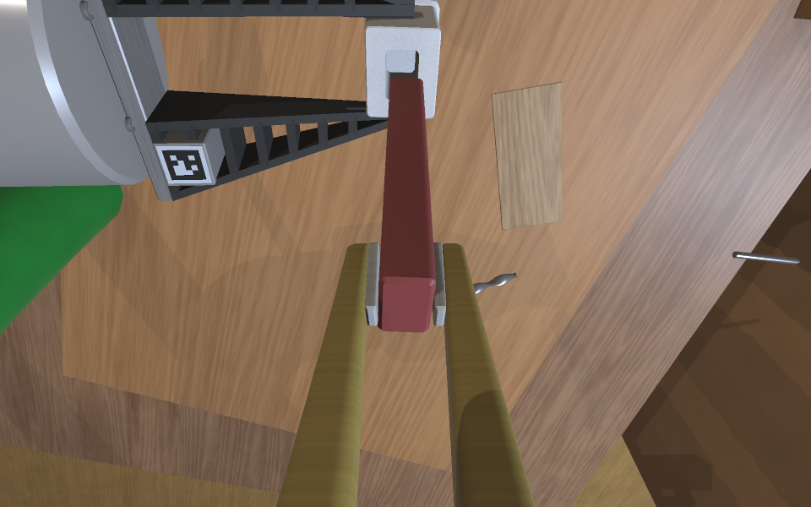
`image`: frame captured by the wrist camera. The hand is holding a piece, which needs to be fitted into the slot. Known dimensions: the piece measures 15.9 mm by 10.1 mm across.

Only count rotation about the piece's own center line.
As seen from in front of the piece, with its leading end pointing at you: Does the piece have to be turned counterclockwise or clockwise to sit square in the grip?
clockwise
